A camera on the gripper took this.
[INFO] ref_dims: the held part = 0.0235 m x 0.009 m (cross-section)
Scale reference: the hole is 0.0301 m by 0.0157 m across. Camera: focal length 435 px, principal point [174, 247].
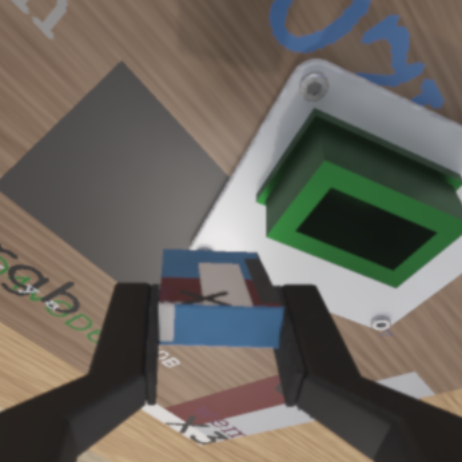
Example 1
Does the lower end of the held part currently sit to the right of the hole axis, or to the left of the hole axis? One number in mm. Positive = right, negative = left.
-38
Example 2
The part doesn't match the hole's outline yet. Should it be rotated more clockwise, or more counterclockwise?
It should be rotated more clockwise.
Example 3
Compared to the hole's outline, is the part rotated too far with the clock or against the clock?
against
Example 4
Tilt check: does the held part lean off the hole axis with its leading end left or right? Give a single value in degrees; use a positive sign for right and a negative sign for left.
-12
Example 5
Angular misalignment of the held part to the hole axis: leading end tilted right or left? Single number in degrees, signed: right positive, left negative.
-12
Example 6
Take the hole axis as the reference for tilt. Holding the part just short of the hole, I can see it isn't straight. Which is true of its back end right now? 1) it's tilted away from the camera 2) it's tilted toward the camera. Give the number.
2
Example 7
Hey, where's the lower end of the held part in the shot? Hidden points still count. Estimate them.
[209, 266]
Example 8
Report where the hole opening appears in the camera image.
[364, 231]
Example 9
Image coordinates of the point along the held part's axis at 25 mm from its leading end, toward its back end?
[218, 315]
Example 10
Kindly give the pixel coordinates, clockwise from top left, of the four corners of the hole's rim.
[331, 186], [438, 232], [393, 270], [294, 231]
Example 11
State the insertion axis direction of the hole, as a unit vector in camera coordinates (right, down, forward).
[0.14, -0.69, 0.71]
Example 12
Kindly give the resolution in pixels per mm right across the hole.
4.3
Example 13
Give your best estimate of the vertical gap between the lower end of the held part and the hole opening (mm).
11 mm
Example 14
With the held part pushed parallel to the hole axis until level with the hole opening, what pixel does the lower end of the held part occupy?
[212, 237]
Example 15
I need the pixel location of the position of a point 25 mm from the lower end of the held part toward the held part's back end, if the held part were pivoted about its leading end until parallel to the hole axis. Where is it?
[199, 350]
